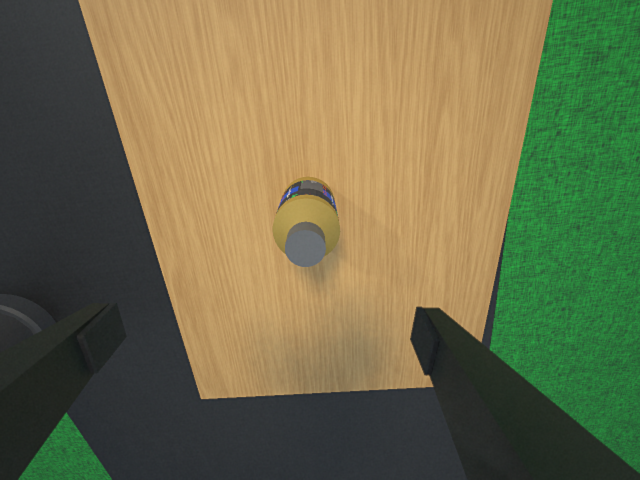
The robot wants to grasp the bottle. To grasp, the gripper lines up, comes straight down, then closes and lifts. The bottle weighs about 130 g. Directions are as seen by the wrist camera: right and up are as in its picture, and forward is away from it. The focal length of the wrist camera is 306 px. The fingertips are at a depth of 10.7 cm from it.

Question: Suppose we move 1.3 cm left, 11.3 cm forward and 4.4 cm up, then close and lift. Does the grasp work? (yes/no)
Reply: no
